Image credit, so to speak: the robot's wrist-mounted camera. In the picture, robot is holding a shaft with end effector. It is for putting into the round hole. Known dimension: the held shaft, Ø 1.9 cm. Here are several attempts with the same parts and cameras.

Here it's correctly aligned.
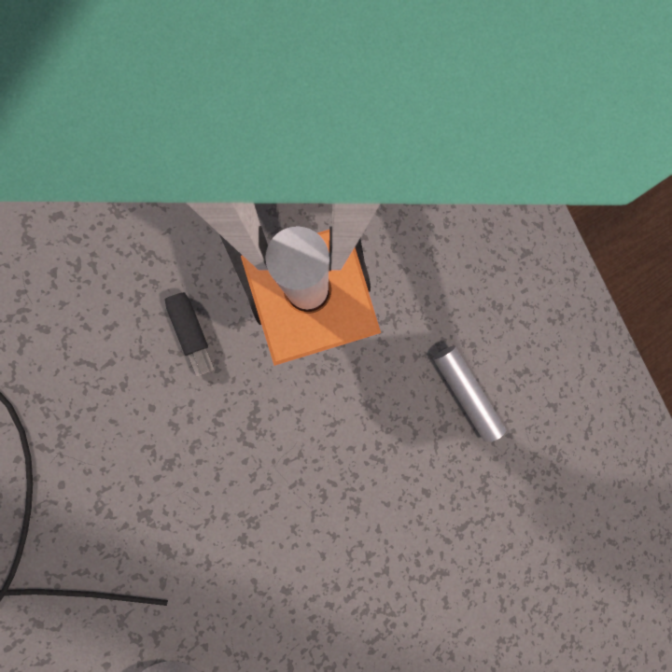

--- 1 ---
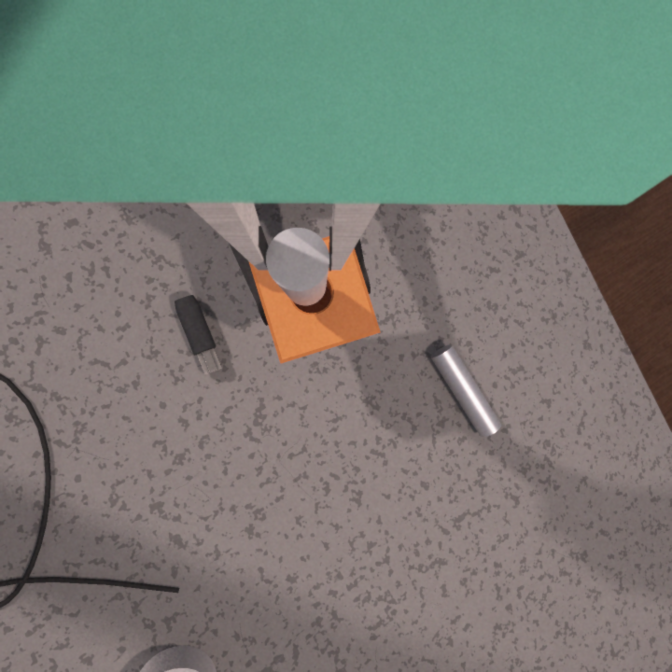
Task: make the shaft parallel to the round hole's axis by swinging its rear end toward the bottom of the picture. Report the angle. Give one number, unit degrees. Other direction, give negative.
-1.6

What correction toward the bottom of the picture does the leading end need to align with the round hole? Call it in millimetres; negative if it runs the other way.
+1.2
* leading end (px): (305, 285)

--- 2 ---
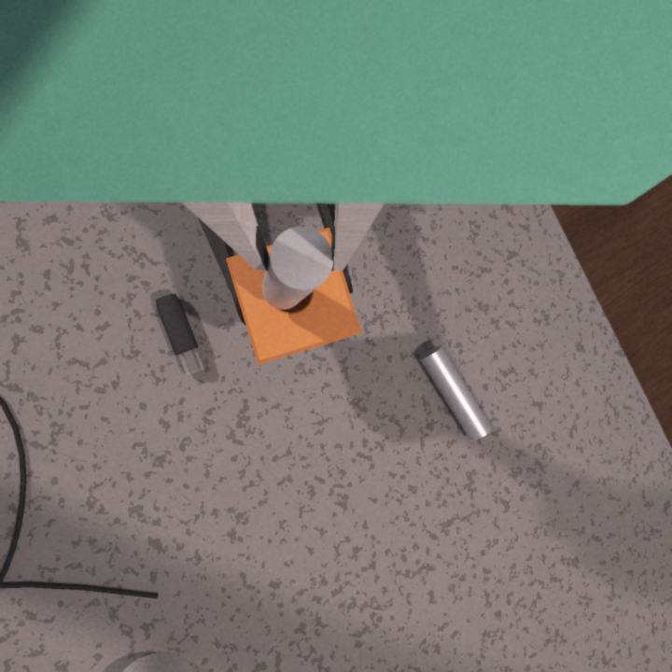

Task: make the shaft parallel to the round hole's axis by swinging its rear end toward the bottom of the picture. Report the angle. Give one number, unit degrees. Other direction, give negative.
+0.2

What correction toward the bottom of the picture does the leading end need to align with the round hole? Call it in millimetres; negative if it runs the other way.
-0.4
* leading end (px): (282, 288)

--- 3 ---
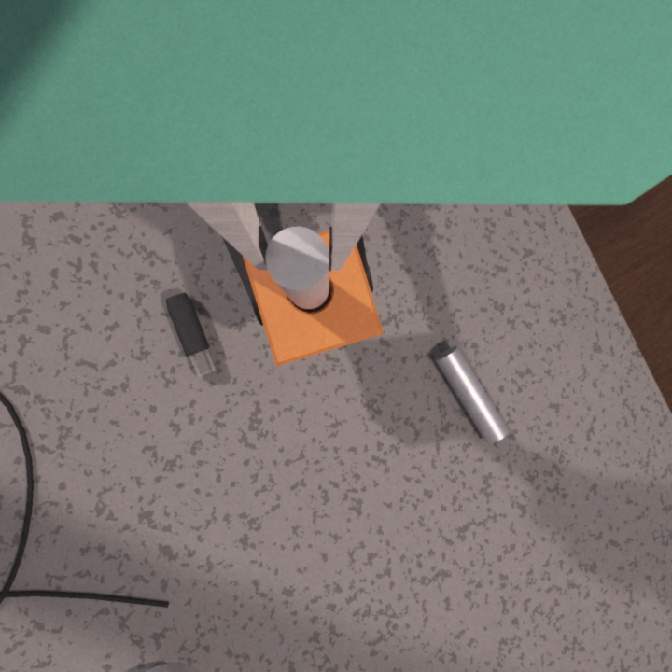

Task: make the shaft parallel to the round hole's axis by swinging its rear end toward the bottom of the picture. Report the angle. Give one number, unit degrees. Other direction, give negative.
-0.1

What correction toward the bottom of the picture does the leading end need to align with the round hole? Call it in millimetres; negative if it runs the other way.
+0.4
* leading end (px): (308, 288)

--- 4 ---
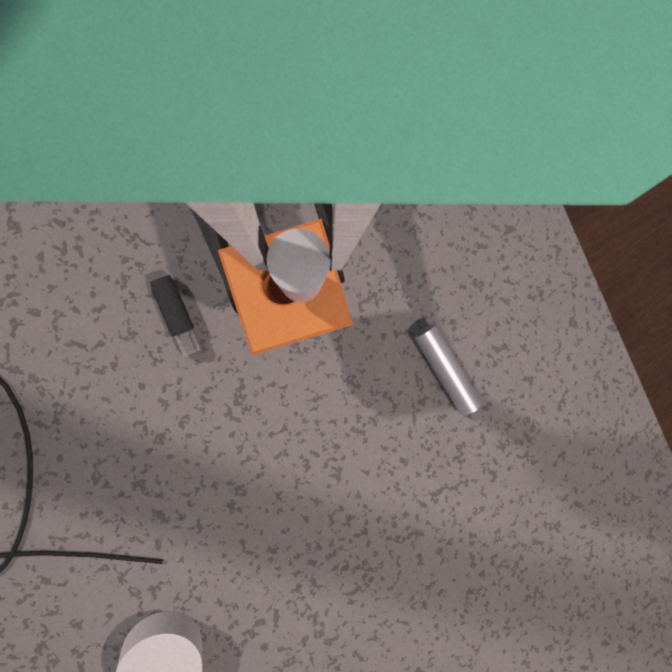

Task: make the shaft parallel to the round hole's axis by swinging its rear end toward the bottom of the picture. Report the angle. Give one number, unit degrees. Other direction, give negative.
+2.7

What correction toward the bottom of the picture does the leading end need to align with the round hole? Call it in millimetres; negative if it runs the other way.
+0.4
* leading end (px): (301, 281)

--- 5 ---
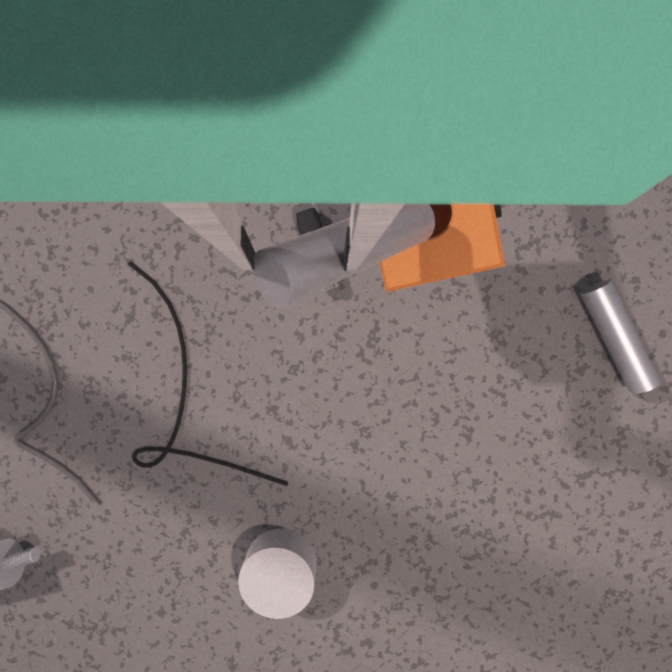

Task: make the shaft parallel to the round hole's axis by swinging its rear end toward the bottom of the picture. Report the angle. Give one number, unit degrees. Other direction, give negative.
-17.1

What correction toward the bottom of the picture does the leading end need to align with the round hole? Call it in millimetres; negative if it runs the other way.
-3.6
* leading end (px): (415, 219)

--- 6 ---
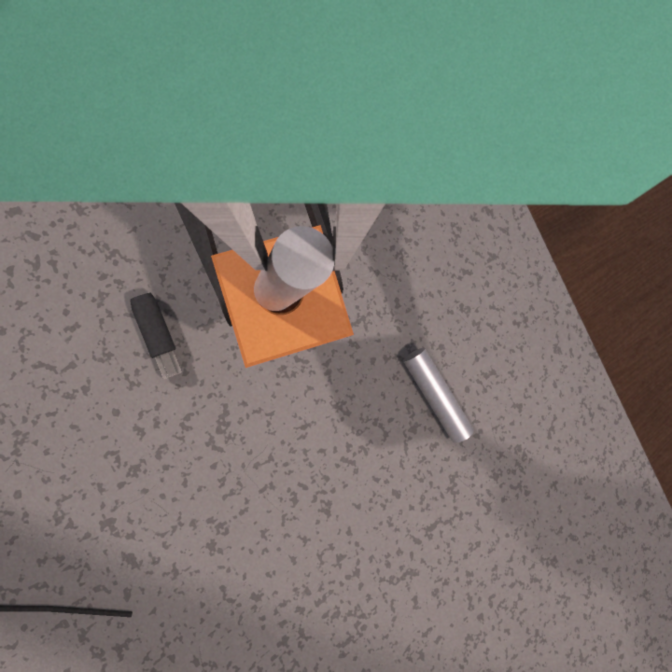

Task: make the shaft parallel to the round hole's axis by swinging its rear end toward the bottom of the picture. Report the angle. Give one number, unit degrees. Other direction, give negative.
+0.6

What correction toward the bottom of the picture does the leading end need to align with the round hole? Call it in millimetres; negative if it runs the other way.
-0.1
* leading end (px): (274, 290)

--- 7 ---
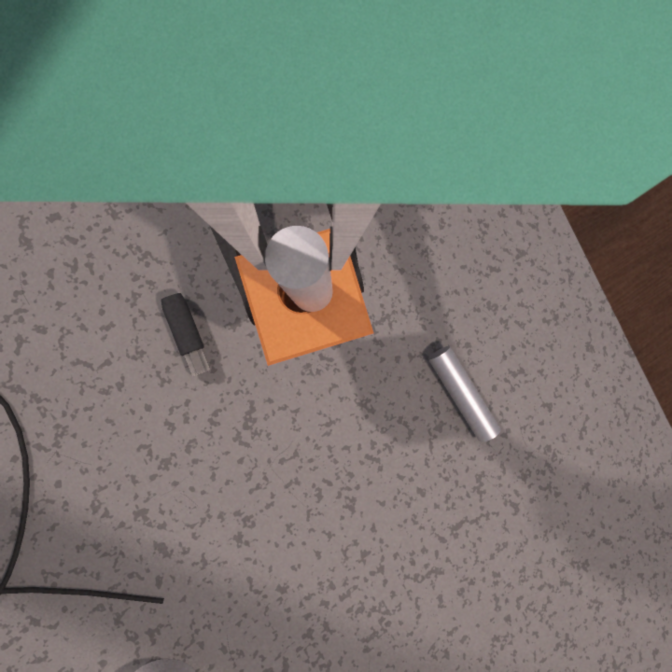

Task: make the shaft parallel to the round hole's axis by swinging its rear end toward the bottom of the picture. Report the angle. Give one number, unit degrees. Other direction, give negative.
+1.1

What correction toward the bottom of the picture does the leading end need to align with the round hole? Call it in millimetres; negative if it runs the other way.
-1.0
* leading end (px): (312, 291)
